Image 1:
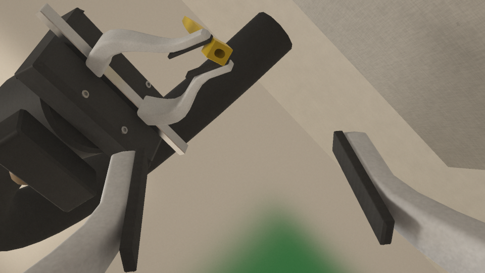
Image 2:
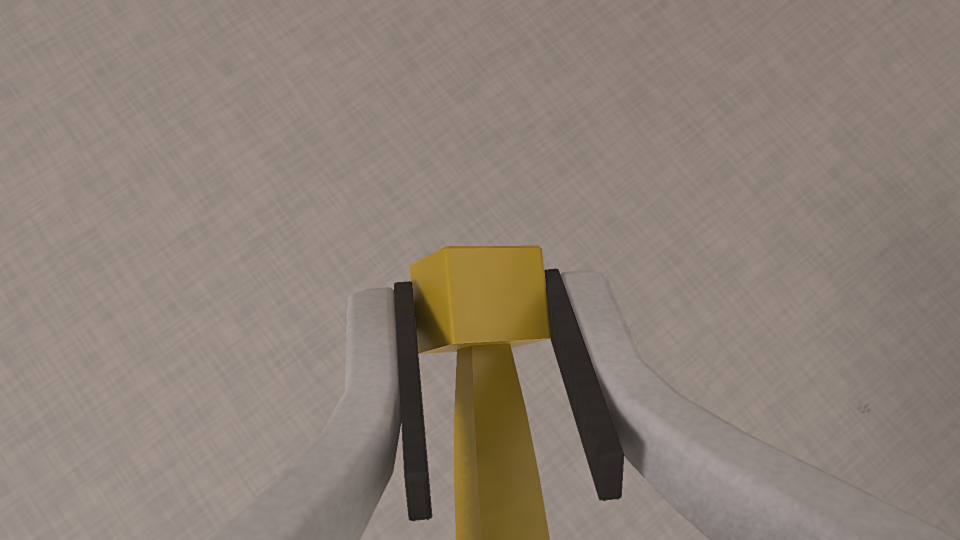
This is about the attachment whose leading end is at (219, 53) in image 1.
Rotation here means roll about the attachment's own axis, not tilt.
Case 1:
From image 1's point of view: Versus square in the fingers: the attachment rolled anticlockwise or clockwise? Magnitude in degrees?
anticlockwise, 22°
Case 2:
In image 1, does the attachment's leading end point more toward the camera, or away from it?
toward
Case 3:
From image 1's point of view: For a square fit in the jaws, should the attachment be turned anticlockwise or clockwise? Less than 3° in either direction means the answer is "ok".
clockwise
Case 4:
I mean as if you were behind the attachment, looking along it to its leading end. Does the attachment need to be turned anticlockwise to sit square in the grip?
yes
